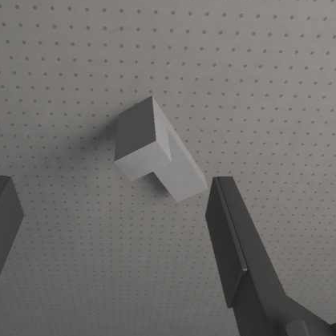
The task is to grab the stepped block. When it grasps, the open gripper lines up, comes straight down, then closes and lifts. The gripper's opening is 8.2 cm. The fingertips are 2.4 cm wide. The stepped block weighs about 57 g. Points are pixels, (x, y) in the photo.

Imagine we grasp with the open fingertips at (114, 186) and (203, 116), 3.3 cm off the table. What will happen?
It's held firmly, and lifts cleanly.
